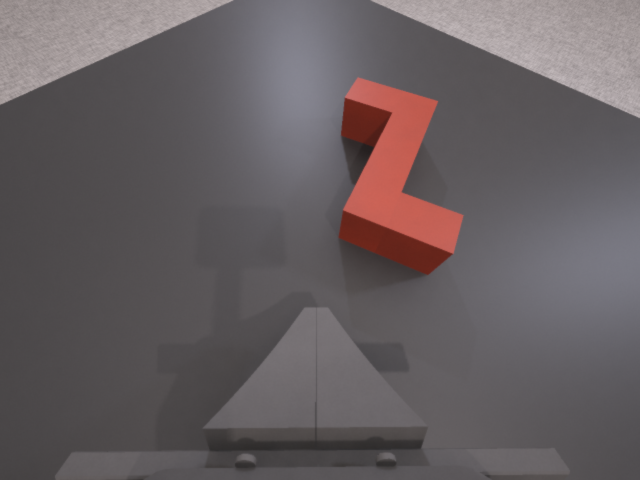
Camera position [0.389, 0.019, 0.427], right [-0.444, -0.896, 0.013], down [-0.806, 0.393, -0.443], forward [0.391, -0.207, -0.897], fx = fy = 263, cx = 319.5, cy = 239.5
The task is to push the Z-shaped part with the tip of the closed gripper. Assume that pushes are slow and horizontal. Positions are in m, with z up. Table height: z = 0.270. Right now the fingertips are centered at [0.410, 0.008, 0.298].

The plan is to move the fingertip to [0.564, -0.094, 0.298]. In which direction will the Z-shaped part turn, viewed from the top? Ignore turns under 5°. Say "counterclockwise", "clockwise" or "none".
clockwise
